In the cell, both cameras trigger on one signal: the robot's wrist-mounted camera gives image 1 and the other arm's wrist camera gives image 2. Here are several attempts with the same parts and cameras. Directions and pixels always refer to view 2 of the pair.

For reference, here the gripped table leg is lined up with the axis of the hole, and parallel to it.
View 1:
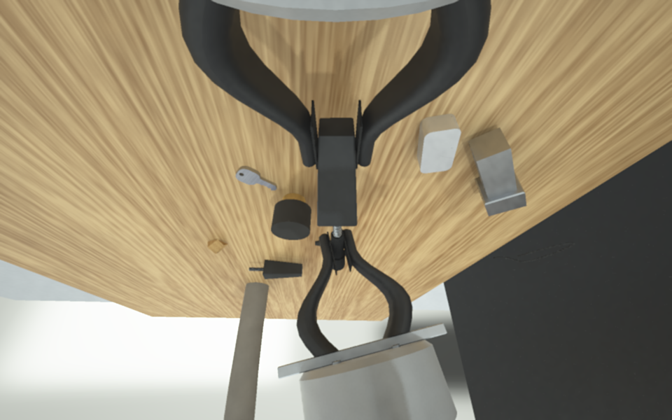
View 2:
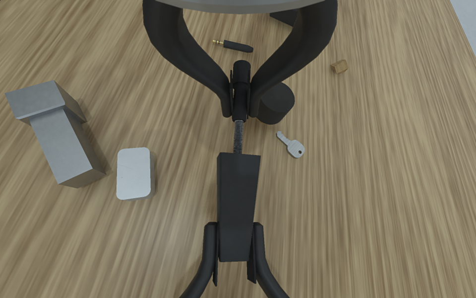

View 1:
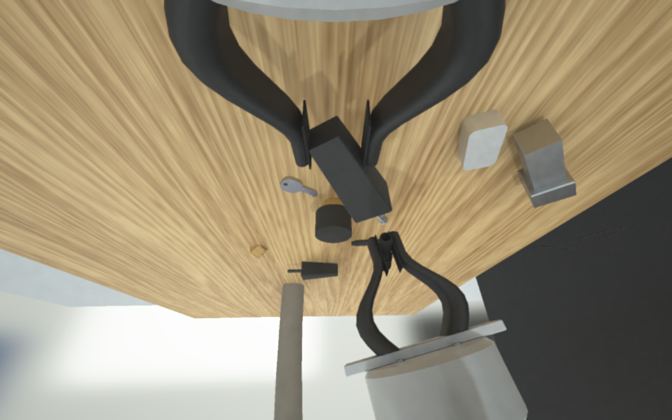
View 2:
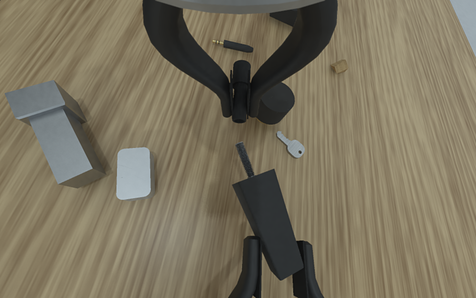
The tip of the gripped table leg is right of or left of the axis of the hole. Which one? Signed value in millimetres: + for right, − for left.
+0.6
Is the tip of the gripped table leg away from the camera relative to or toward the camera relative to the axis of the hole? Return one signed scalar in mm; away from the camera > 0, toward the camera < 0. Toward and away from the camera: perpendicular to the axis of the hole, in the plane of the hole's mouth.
+4.1
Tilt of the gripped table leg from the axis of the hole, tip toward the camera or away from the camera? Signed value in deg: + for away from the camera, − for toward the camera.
-1
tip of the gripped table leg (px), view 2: [239, 143]
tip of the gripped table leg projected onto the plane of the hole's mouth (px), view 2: [240, 123]
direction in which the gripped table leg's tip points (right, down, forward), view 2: [-0.35, -0.92, 0.16]

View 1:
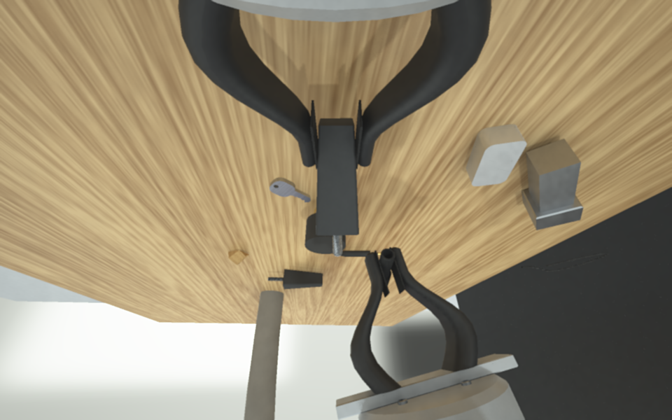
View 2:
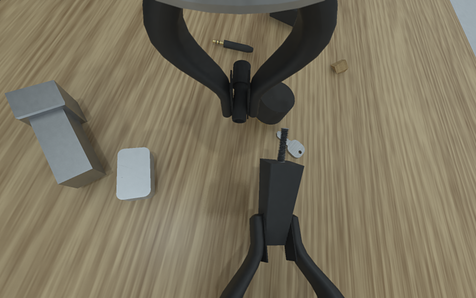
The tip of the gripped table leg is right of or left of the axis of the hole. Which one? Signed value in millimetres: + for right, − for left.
+30.5
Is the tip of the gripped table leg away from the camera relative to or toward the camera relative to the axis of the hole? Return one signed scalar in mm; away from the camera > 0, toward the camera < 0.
+10.6
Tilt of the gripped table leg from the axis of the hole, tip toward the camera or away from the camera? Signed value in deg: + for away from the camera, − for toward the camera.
-15
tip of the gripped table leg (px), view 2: [284, 128]
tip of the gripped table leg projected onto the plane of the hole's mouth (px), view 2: [284, 126]
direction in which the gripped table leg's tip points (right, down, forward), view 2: [0.10, -0.99, -0.09]

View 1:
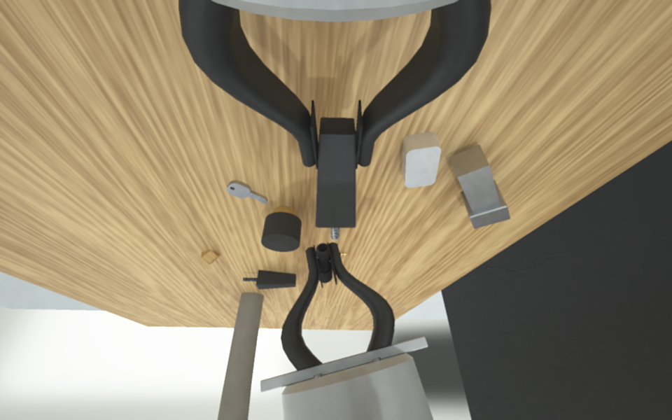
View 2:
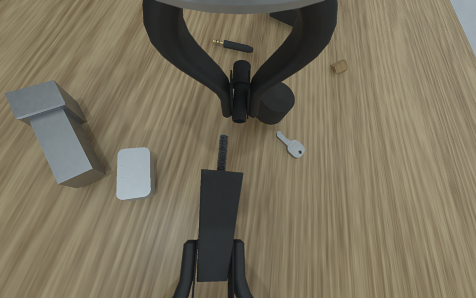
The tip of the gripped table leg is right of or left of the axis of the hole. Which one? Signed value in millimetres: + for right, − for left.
-9.0
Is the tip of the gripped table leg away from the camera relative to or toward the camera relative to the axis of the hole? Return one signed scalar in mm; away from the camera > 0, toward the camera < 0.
+0.7
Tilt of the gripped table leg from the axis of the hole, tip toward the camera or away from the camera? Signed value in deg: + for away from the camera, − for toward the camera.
0
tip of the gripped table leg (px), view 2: [224, 135]
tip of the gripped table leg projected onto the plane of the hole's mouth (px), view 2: [225, 120]
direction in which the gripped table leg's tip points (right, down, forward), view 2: [0.07, -0.98, 0.18]

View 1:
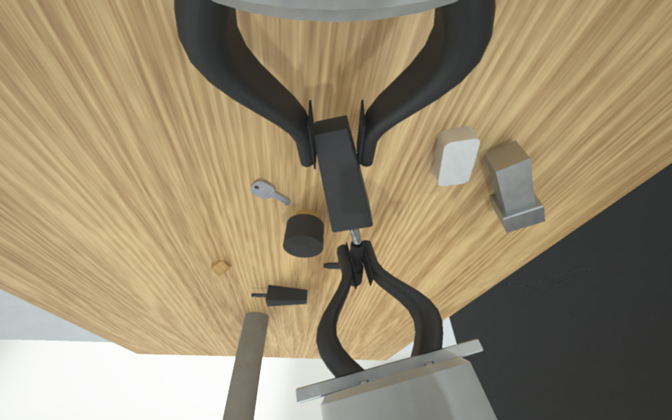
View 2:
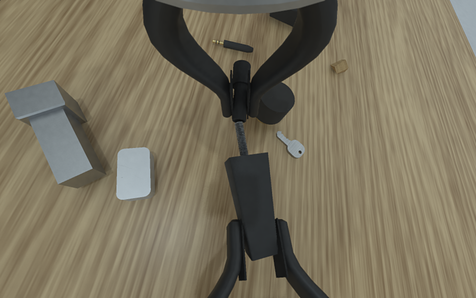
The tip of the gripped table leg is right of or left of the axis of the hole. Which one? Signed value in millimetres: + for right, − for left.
-0.2
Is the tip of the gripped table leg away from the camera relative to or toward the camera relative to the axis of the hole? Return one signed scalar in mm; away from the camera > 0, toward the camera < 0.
+1.6
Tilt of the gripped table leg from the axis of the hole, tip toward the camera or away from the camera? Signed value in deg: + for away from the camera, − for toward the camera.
-1
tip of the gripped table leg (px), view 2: [238, 123]
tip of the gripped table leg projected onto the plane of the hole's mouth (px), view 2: [238, 122]
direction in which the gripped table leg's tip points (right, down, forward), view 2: [-0.17, -0.97, 0.15]
